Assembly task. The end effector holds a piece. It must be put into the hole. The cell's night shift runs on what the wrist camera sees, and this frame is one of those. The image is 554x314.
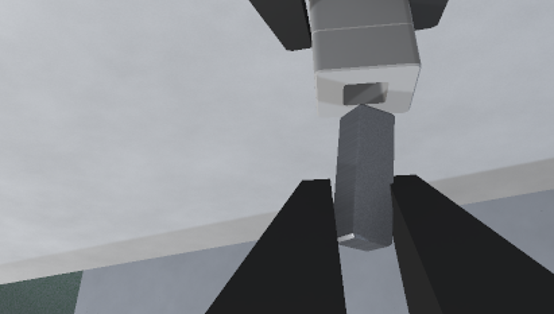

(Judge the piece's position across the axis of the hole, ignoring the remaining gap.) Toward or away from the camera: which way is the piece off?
Away from the camera
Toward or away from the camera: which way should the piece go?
Toward the camera
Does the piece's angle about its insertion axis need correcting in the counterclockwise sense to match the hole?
Yes.
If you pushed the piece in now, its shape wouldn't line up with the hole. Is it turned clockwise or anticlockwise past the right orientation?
It's turned clockwise past it.
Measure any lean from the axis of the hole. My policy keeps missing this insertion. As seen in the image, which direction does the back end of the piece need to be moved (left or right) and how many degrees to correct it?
Right, 9 degrees
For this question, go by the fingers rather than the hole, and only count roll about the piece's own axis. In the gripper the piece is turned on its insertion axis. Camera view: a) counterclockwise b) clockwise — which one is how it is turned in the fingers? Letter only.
b
